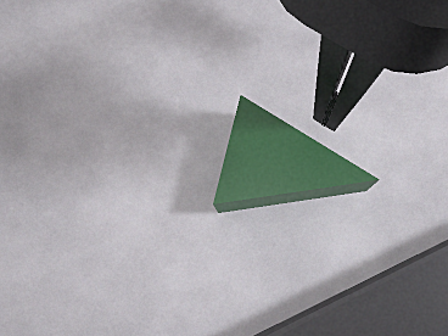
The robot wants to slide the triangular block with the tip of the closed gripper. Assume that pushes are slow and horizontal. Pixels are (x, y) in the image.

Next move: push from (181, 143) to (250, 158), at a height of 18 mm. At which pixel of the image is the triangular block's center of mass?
(276, 165)

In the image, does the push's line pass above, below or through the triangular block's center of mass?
Through it

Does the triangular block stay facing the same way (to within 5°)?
Yes.
